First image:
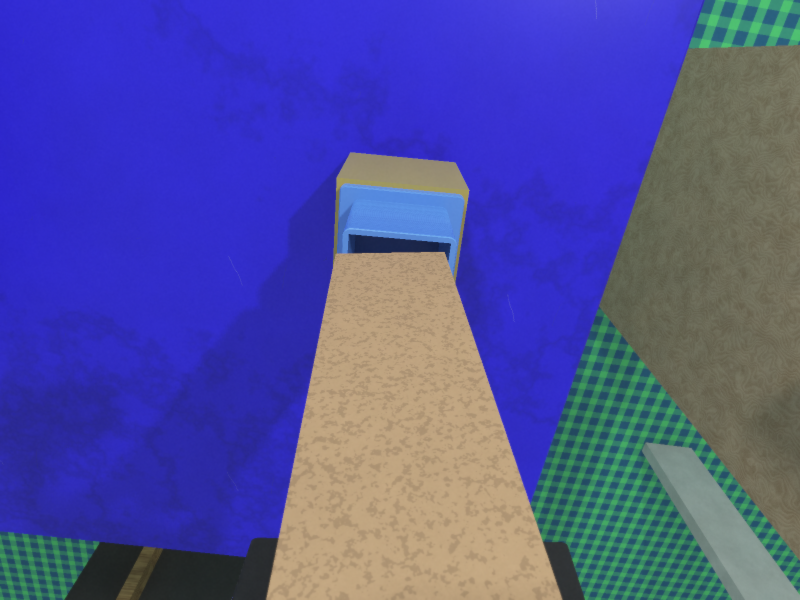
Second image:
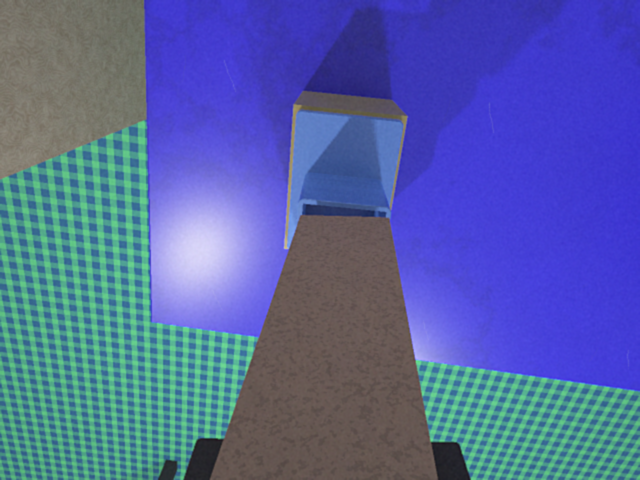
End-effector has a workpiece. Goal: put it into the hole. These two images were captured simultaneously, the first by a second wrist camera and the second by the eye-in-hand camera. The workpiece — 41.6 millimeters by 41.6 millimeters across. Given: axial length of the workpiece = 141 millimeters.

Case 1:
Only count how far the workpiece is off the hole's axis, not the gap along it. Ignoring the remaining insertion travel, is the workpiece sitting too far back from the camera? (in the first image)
Yes.
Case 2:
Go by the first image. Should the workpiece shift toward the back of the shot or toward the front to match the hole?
Toward the front
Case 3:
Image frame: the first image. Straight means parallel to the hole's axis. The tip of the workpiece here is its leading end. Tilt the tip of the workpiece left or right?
Right
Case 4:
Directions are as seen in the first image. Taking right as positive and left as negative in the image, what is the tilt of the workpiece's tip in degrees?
-2.6°
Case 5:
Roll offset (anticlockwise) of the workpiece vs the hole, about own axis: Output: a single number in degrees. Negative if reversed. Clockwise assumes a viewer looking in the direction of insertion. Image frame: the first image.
5.5
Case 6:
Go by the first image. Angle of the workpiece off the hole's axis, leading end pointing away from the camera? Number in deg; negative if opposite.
-0.5
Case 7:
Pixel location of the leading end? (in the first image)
[390, 301]
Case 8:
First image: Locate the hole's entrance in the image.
[395, 285]
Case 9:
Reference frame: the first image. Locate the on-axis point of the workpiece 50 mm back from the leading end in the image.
[394, 371]
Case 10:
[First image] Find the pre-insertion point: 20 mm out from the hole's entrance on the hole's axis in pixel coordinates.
[394, 306]
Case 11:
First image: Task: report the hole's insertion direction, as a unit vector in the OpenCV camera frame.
[0.00, -0.42, 0.91]
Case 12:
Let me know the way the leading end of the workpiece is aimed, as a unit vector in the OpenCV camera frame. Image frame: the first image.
[-0.04, -0.43, 0.90]
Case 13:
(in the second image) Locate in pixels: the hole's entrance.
[340, 245]
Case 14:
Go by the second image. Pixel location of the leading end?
[343, 256]
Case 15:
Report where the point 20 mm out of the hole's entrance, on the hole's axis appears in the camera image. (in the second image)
[340, 263]
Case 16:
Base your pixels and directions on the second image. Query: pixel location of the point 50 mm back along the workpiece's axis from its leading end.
[339, 314]
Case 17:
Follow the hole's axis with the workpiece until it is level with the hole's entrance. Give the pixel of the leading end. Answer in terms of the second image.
[343, 244]
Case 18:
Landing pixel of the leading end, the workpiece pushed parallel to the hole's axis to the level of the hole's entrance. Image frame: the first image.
[391, 287]
